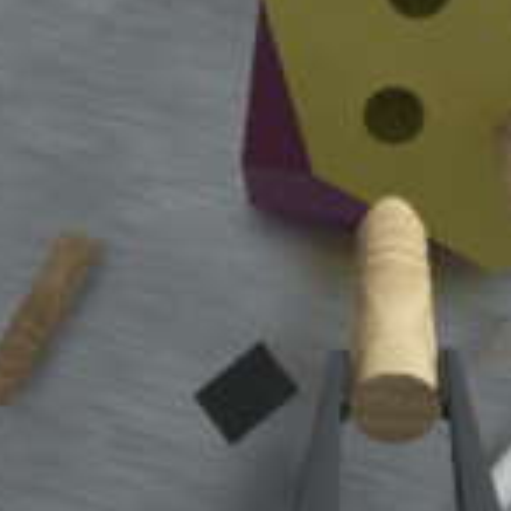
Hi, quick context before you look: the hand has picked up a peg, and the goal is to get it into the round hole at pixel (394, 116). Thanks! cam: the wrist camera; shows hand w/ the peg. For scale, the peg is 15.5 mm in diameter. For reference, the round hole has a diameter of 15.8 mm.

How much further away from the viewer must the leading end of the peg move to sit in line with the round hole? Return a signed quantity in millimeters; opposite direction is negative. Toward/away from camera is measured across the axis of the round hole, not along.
-15

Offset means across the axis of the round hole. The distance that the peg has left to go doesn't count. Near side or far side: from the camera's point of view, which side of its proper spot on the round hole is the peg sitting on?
Far side
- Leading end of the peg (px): (390, 218)
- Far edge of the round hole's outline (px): (394, 144)
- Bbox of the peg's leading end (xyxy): [367, 197, 413, 237]
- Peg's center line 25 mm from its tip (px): (392, 276)
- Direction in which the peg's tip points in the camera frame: [-0.01, -0.44, 0.90]
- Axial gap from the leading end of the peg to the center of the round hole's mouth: 26 mm
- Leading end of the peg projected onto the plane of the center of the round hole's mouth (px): (389, 169)
